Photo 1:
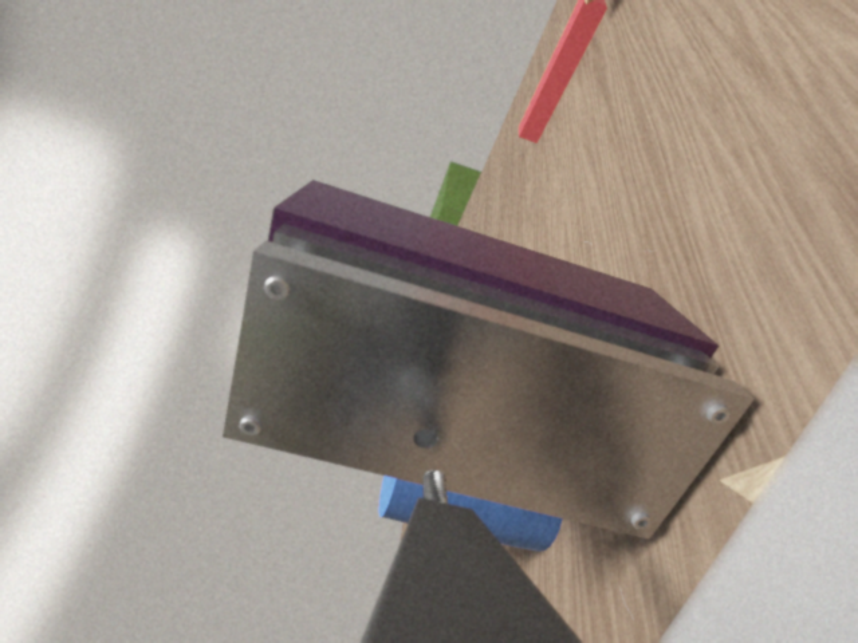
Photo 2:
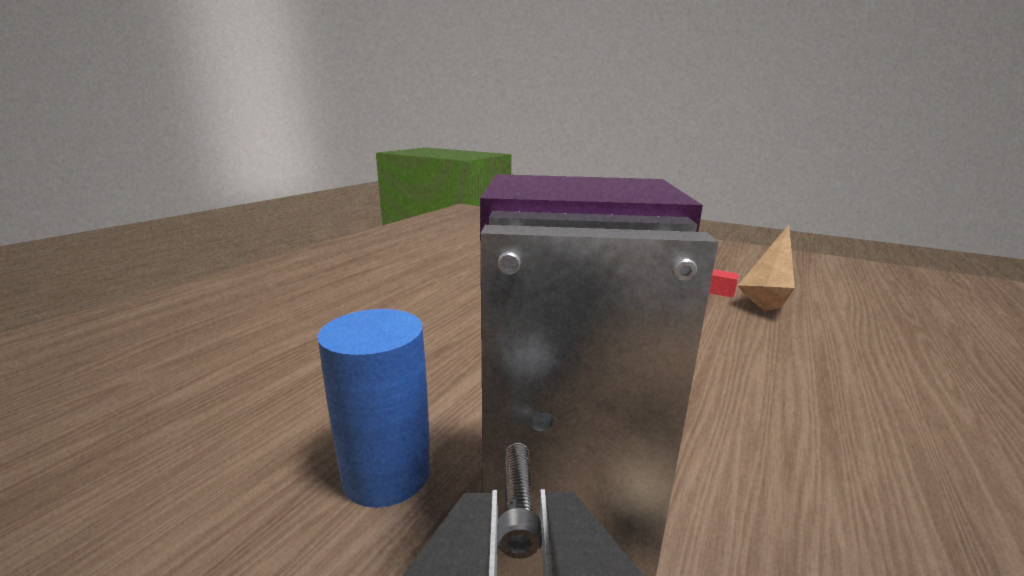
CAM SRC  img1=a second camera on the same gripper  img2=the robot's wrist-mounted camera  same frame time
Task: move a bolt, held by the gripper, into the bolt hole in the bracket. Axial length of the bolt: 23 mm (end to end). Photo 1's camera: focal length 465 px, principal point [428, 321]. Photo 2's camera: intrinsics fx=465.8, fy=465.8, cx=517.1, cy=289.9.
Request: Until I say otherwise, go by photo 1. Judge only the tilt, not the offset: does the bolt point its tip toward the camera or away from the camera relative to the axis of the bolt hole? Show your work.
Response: If it were straight, the bolt would be seen about 44° from end-on
It's seen about 40° from end-on
Its rear end leans 44 - 40 = 4° toward the camera, so its tip points away from the camera
=> Away
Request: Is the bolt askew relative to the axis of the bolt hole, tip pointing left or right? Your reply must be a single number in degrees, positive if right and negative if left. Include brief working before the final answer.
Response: Tip at [434, 478]
10 mm back along its center line: [436, 513]
If it were straight, that would be at [435, 516]
The difference has a component of 0.7 px right
At about 5.17 px/mm, that's 0.7 / 5.17 = 0.1 mm
Its rear end leans asin(0.1 / 10) = 1° that way, so its tip points left
=> -1
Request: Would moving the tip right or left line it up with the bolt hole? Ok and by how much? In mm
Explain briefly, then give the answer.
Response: Tip at [434, 478], bolt hole at [425, 438]
Gap along the axis ≈ 5.9 mm
Pushed straight in, it lands at [434, 459]
Its miss has a component of 8.7 px right
Scale that way ≈ 4.51 px/mm
Offset = 8.7 / 4.51 = 1.9 mm
=> Left, 1.9 mm
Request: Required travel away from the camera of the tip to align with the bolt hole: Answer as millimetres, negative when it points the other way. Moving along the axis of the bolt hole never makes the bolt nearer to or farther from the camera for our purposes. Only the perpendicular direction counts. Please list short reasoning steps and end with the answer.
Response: Photo 1: tip at [434, 478], bolt hole at [425, 438]
Photo 2: tip at [517, 451], bolt hole at [541, 421]
Let g be the gap along the axis, d the offset away from photo 1's camera, and s the offset to the right in photo 1
s ≈ 1.9 mm
In photo 1 it looks 8.2 mm out along the axis: 0.64 g + 0.77 d - 0.01 s = 8.2
In photo 2 it looks -5.0 mm across the axis (right is positive): -0.96 d + 0.29 s = -5.0
Solving: g = 5.9 mm, d = 5.8 mm
=> -5.8
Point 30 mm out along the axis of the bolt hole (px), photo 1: [424, 561]
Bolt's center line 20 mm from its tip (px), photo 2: [519, 530]
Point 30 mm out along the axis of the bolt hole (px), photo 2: [539, 538]
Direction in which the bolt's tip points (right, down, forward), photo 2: [-0.02, -0.36, 0.93]
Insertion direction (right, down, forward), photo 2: [0.06, -0.37, 0.93]
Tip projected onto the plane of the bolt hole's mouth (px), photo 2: [518, 433]
